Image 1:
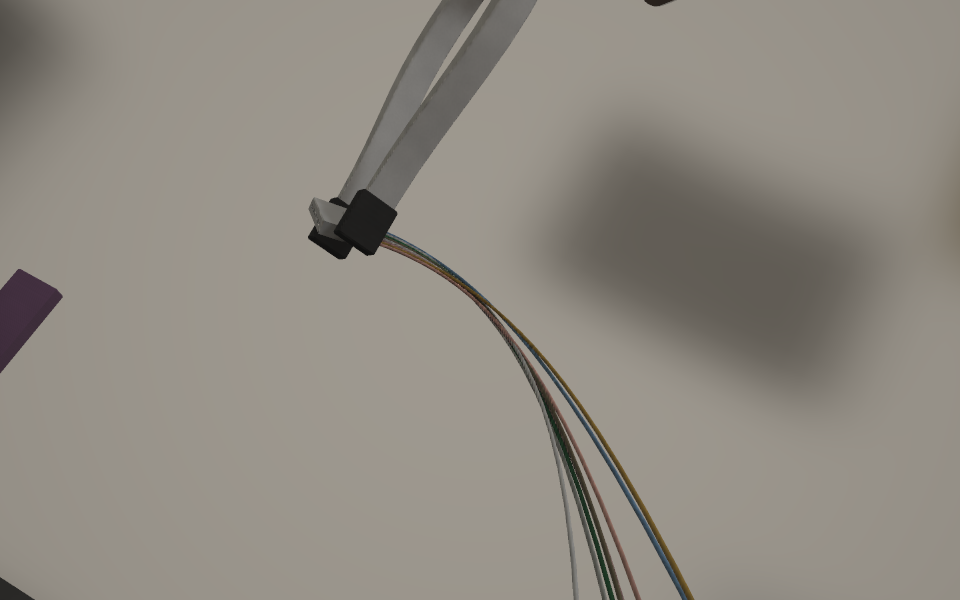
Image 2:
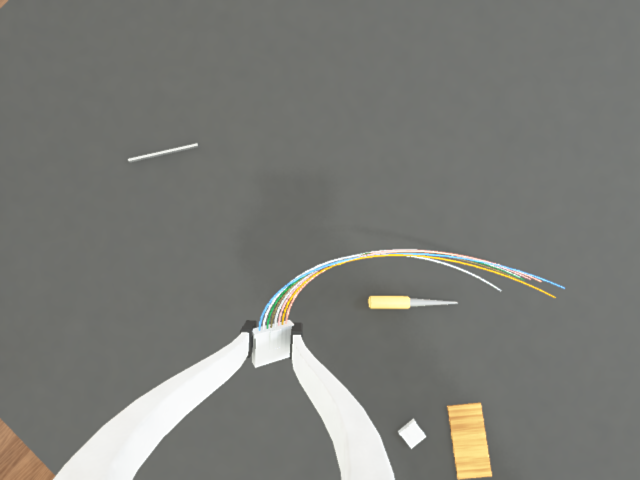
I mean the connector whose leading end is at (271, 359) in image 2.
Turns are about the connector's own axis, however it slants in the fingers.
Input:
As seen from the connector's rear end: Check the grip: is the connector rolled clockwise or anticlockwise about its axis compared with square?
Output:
Anticlockwise
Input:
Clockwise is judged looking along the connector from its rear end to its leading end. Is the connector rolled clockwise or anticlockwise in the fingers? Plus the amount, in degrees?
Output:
29 degrees anticlockwise
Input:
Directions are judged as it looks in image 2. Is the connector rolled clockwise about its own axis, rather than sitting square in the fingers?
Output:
No
